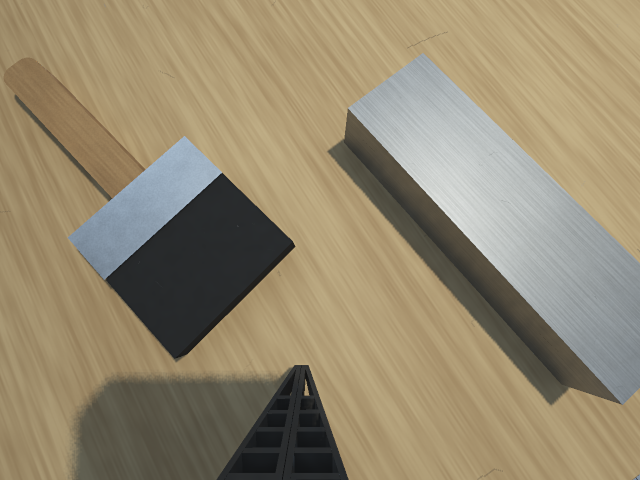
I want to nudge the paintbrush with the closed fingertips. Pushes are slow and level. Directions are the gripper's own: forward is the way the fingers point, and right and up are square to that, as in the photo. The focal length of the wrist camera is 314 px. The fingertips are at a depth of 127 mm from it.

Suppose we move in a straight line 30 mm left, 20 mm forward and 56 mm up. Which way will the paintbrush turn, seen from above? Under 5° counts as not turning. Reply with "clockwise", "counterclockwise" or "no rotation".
counterclockwise

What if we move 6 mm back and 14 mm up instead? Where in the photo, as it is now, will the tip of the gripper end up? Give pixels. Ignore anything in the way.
(299, 343)
